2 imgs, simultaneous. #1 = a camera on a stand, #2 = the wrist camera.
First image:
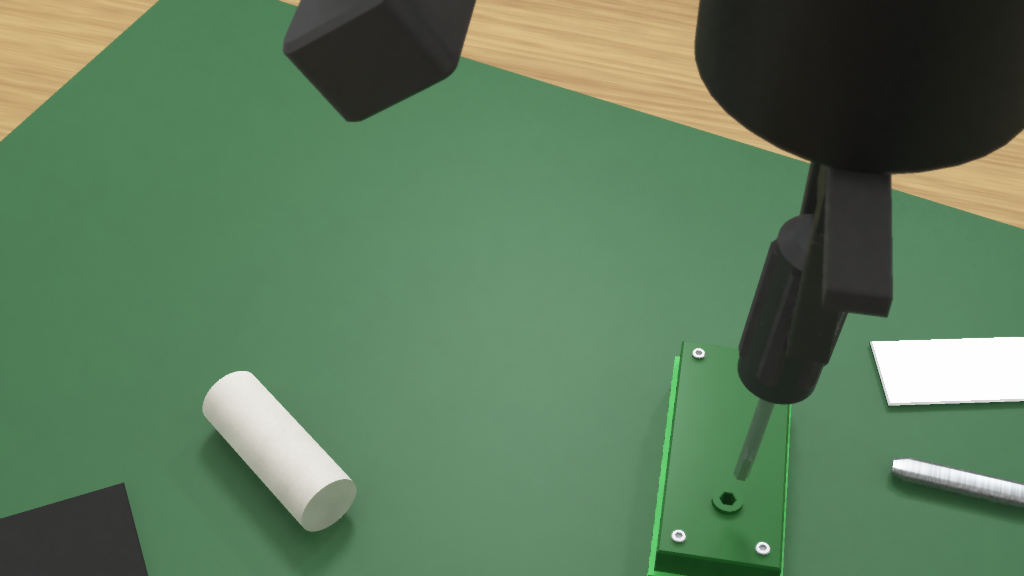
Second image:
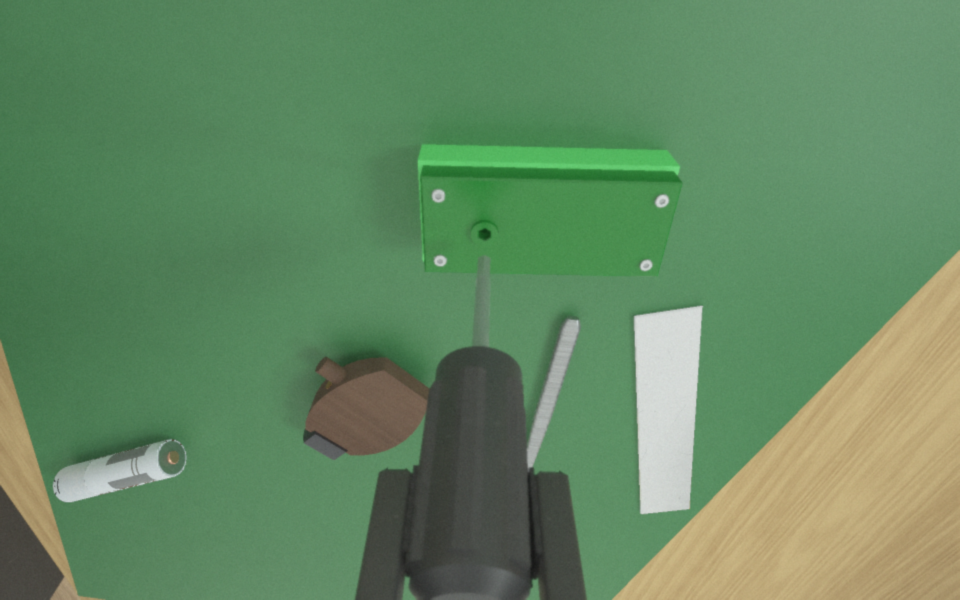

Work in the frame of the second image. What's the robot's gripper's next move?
Tilt the held driver's back end 5° to the near side, pivoting on its leading end. Move the held driver 2.2 mm to the near side. Then push it straight in.
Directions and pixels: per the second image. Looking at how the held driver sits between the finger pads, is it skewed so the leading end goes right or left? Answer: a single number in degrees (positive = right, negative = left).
1
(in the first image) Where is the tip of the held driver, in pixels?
(740, 475)
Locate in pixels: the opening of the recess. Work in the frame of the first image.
(727, 498)
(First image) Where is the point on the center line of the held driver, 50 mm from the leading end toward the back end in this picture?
(780, 362)
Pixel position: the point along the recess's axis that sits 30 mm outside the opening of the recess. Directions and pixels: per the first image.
(740, 432)
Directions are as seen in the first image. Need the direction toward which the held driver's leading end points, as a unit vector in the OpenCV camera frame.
[-0.08, 0.66, 0.74]
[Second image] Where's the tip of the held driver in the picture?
(484, 260)
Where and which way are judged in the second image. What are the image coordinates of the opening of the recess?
(484, 234)
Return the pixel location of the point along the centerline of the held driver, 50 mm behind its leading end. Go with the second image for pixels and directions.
(478, 389)
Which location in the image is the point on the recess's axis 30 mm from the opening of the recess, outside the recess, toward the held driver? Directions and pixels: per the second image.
(484, 289)
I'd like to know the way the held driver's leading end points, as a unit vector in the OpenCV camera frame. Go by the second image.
[0.03, -0.65, 0.76]
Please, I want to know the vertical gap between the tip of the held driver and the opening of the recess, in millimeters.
11.5 mm
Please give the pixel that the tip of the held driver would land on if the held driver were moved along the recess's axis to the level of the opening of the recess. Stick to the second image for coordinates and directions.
(484, 241)
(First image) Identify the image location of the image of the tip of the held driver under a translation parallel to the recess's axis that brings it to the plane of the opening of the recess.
(735, 499)
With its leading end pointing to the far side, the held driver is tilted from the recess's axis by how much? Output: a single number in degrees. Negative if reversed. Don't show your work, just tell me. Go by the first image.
1
